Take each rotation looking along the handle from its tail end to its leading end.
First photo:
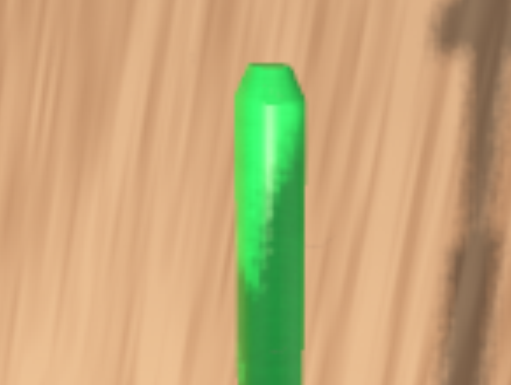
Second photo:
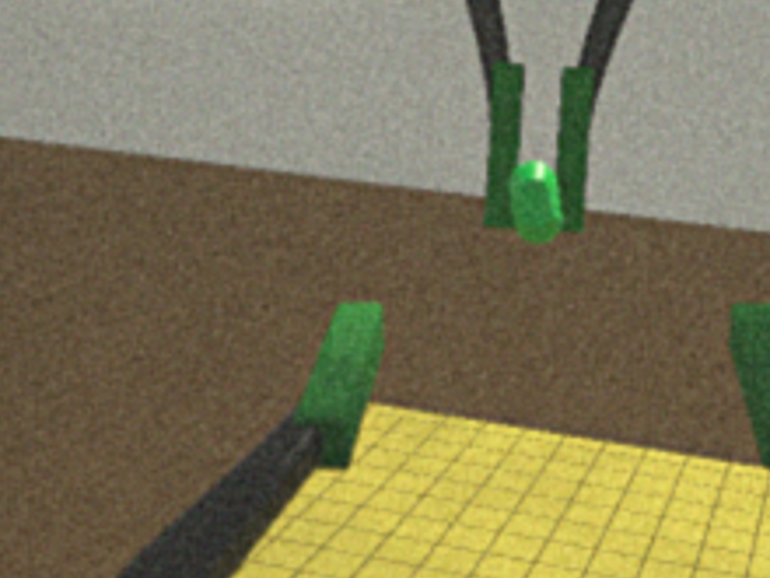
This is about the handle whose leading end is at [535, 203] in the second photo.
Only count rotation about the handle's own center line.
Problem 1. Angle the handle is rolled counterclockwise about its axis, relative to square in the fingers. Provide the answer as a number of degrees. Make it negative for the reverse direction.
-11

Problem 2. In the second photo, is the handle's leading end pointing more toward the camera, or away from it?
Toward

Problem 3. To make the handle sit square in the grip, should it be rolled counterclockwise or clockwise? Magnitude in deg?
11° counterclockwise
